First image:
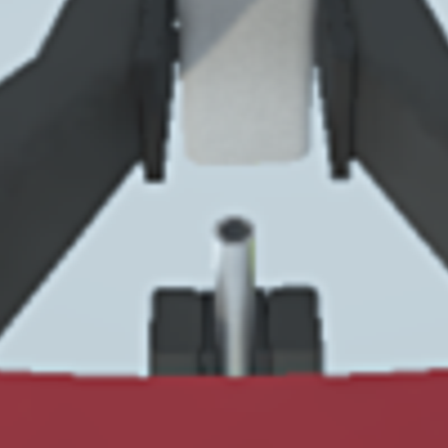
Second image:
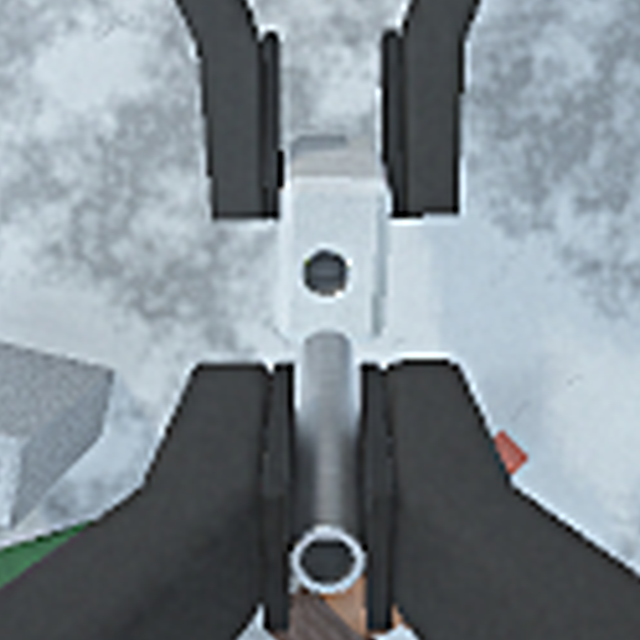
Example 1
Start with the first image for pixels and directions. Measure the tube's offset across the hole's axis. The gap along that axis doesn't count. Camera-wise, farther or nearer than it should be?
Farther
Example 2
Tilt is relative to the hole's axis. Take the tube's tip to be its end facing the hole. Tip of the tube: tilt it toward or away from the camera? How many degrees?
Away, 2°
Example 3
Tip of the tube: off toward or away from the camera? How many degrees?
Toward, 2°
